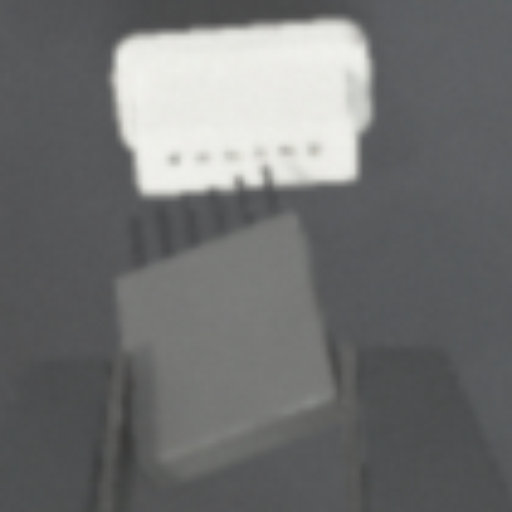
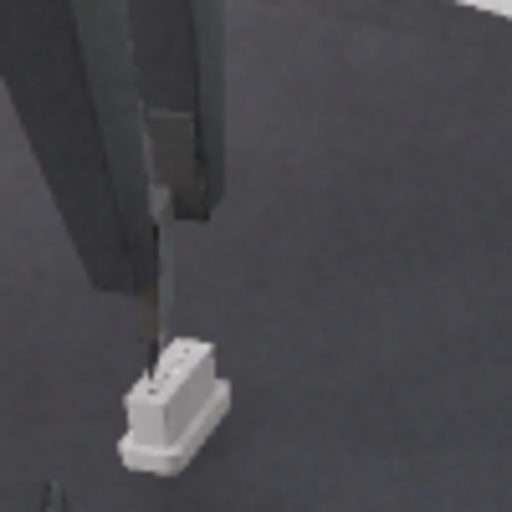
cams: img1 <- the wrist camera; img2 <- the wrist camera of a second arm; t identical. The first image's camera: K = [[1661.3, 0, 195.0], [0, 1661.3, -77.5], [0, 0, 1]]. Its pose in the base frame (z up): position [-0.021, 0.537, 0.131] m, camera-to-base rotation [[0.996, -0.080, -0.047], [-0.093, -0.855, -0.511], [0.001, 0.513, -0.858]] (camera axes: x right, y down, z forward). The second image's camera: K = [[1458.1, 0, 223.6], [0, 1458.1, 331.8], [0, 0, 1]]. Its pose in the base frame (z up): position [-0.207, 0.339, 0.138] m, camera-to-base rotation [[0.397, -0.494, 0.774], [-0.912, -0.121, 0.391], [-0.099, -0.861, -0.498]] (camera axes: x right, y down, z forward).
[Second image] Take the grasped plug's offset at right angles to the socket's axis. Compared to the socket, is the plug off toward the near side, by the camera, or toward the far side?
Toward the near side, 3.8 mm.
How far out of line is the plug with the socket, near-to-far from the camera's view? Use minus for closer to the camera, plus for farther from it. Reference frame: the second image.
-3.8 mm
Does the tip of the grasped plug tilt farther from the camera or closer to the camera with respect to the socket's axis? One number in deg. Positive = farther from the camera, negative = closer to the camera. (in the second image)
-4
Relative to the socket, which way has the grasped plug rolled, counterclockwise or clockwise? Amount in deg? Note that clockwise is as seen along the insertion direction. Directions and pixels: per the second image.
counterclockwise, 17 deg
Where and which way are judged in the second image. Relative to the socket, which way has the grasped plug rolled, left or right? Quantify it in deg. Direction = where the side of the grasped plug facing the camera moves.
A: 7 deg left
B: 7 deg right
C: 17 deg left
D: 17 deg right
D
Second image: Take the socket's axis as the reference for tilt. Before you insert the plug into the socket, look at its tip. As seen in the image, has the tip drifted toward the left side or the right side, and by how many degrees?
The left side, 7 degrees
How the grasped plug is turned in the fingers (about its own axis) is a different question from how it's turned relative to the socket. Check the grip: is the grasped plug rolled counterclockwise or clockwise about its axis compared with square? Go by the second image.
counterclockwise
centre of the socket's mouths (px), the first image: [245, 155]
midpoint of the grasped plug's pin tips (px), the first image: [199, 193]
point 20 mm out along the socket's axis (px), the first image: [252, 313]
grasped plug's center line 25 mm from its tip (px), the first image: [240, 419]
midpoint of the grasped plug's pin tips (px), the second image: [157, 361]
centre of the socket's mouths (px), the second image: [169, 371]
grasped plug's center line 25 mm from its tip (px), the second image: [155, 218]
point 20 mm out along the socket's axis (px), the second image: [155, 265]
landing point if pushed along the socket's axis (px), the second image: [160, 384]
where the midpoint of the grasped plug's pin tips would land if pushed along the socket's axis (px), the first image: [199, 161]
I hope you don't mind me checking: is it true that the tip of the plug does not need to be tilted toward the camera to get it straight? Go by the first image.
Yes
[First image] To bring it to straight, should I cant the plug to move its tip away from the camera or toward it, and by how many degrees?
Tip away from the camera, 4°
